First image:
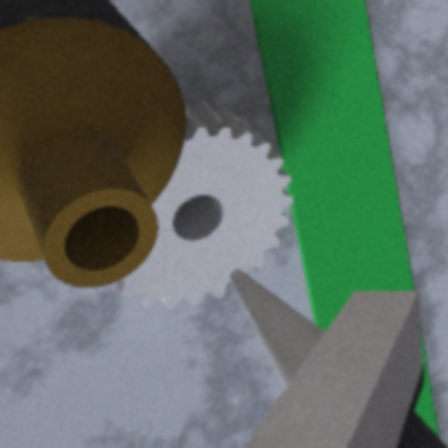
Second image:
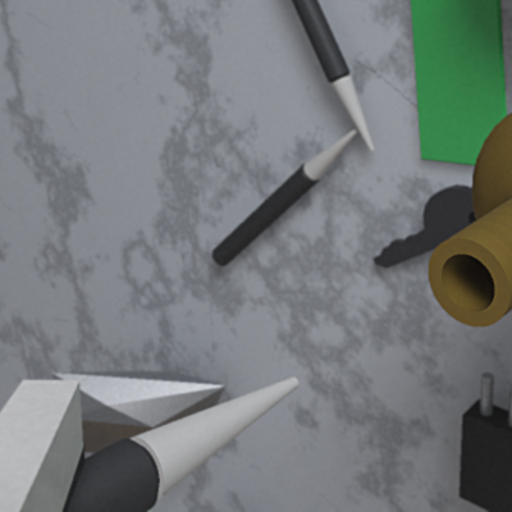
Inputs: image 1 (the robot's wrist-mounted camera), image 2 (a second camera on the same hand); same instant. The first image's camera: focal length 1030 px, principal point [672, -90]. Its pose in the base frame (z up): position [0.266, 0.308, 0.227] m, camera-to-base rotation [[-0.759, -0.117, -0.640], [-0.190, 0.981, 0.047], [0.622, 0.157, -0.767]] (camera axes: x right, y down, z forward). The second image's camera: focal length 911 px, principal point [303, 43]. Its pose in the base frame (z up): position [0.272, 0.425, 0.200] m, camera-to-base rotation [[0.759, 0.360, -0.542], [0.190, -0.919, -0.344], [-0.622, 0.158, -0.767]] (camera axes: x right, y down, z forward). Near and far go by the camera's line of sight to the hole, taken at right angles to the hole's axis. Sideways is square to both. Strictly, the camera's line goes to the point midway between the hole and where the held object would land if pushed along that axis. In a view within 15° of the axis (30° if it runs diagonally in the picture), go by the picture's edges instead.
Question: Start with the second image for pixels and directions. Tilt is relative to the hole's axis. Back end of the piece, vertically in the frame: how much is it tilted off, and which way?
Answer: 4°, up
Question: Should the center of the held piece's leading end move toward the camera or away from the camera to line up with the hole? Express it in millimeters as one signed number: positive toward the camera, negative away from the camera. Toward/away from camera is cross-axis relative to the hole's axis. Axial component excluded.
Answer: 8.6
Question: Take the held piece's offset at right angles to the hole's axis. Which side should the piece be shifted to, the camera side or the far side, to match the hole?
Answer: The camera side, 8.6 mm.
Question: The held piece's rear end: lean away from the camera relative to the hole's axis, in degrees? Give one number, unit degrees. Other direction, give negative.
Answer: 1
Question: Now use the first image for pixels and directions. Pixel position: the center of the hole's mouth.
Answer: [102, 238]
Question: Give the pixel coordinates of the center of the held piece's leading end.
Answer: [236, 274]
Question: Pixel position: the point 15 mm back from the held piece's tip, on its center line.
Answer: [299, 349]
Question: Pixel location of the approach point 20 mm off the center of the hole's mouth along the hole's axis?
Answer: [143, 320]
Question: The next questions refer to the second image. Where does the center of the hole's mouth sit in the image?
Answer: [467, 282]
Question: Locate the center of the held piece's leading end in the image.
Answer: [294, 382]
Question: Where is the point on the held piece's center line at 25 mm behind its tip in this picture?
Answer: [108, 489]
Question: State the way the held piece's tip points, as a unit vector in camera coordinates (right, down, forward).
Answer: [0.67, -0.12, 0.73]
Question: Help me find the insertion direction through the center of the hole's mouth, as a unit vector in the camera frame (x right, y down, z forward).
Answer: [0.62, -0.16, 0.77]
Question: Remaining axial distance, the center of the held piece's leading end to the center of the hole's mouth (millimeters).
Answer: 25.1 mm
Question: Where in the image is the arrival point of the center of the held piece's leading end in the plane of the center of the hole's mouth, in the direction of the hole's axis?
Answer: [414, 297]
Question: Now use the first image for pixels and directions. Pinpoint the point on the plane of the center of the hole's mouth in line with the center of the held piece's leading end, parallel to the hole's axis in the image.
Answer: [172, 182]
